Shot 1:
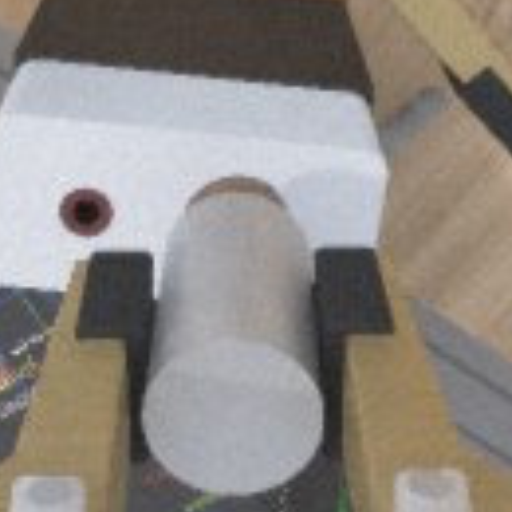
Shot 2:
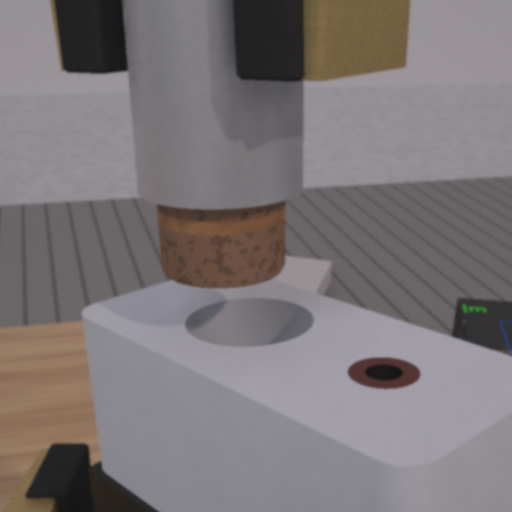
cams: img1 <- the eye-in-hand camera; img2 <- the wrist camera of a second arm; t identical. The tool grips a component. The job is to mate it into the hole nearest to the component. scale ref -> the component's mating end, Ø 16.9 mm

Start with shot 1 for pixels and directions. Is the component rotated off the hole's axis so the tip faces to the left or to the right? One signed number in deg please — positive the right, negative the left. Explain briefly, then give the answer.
Tip at [237, 225]
50 mm back along its center line: [233, 407]
If it were straight, that would be at [242, 406]
The difference has a component of 8.8 px to the left
At about 8.28 px/mm, that's 8.8 / 8.28 = 1.1 mm
Its back end leans asin(1.1 / 50) = 1° that way, so its tip points to the right
Answer: +1
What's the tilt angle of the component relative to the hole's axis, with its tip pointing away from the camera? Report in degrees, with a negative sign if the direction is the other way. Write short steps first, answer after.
If it were straight, the component would be seen about 26° from end-on
It's seen about 26° from end-on
Its back end leans 26 - 26 = 0°
Answer: 0
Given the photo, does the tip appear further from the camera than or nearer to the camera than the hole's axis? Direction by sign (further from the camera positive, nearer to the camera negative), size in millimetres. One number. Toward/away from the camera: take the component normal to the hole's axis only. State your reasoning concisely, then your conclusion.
Shot 1: tip at [237, 225], hole at [237, 227]
Shot 2: tip at [223, 268], hole at [249, 320]
Let g be the gap along the axis, d the offset away from shot 1's camera, and s the offset to the right in shot 1
s ≈ -0.1 mm
In shot 1 it looks -0.3 mm out along the axis: 0.44 g + 0.9 d = -0.3
In shot 2 it looks 7.4 mm out along the axis: 0.93 g + 0.28 d + 0.25 s = 7.4
Solving: g = 9.5 mm, d = -5.0 mm
Answer: -5.0
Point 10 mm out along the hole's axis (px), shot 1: [238, 255]
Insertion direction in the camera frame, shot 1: [-0.01, -0.33, 0.94]
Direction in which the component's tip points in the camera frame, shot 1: [0.01, -0.33, 0.94]
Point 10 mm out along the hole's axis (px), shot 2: [246, 255]
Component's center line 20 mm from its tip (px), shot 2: [218, 118]
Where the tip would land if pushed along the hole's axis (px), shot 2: [227, 331]
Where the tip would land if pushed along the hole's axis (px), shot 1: [236, 200]
